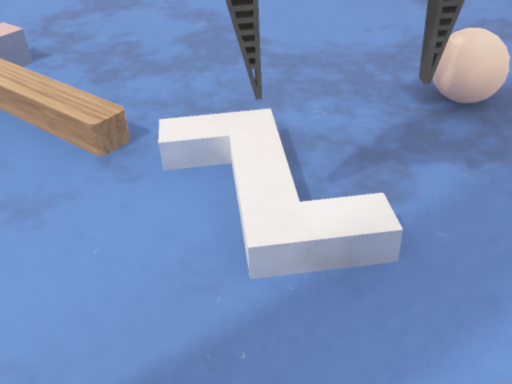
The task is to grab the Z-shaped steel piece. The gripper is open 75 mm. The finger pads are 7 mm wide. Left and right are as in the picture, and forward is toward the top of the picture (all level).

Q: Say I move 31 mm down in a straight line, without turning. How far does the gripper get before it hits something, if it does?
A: All the way
